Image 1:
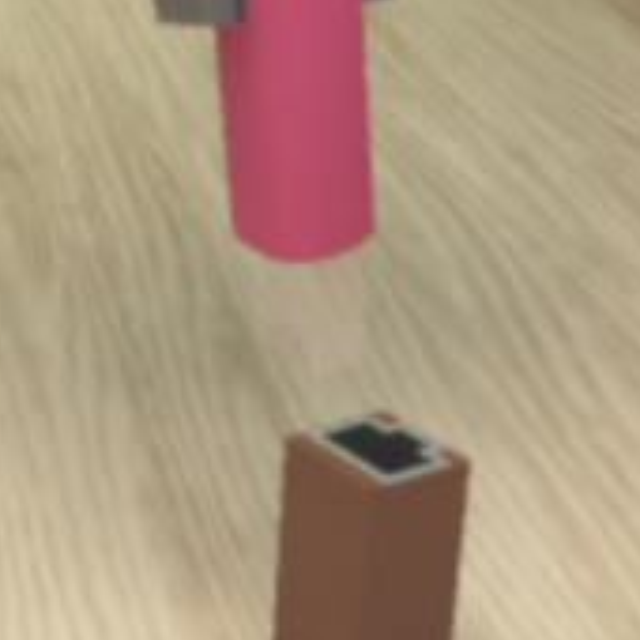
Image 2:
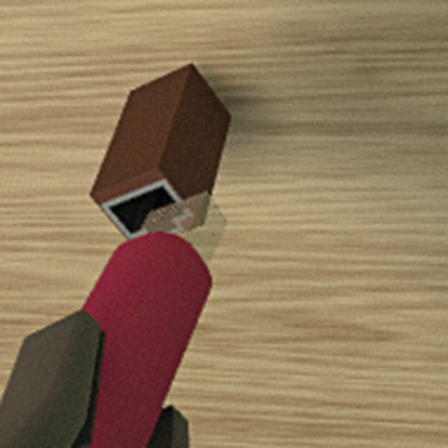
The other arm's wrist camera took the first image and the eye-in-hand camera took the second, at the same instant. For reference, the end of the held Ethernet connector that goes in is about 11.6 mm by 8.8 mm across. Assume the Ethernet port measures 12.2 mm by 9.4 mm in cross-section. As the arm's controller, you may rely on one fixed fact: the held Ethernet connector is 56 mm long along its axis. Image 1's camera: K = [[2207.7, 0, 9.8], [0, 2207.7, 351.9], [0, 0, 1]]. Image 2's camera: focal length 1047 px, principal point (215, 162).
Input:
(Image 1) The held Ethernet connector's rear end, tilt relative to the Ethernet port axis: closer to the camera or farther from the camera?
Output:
closer
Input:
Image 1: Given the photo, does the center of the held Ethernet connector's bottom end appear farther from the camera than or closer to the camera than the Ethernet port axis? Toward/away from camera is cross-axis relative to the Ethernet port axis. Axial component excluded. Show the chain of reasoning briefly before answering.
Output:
Image 1: tip at (311, 349), Ethernet port at (377, 448)
Image 2: tip at (188, 216), Ethernet port at (146, 210)
Let g be the gap along the axis, d the offset away from image 1's camera, and s the offset to the right in image 1
s ≈ -8.2 mm
In image 1 it looks 10.7 mm out along the axis: 0.9 g + 0.44 d + 0.01 s = 10.7
In image 2 it looks 6.9 mm across the axis (right is positive): 0.99 d + 0.14 s = 6.9
Solving: g = 8.0 mm, d = 8.1 mm
=> farther
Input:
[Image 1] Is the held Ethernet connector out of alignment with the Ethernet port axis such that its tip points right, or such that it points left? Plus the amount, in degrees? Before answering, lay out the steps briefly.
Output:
Tip at (311, 349)
30 mm back along its center line: (294, 109)
If it were straight, that would be at (328, 99)
The difference has a component of 33.0 px left
At about 9.24 px/mm, that's 33.0 / 9.24 = 3.6 mm
Its rear end leans asin(3.6 / 30) = 7° that way, so its tip points right
=> right, 7°
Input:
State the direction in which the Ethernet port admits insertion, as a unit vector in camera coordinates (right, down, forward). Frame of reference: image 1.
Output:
[-0.01, 0.91, 0.41]
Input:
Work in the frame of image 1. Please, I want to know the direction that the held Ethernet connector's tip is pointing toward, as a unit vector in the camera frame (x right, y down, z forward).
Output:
[0.13, 0.87, 0.48]
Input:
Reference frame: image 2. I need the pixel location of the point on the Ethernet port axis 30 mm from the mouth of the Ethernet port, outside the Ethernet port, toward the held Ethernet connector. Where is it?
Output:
(104, 338)
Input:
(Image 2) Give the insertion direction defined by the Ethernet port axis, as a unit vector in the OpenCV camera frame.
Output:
[0.17, -0.63, 0.76]
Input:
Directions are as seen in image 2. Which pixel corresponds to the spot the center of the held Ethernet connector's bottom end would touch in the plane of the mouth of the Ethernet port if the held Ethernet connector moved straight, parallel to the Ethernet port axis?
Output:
(197, 185)
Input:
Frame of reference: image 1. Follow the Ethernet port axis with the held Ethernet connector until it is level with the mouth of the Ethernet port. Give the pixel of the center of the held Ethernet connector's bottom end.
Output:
(307, 412)
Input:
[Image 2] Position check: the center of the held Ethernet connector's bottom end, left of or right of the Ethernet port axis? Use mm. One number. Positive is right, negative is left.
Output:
+7.2
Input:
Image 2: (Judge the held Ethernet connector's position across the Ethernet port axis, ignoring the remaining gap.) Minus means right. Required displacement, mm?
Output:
7.2 mm
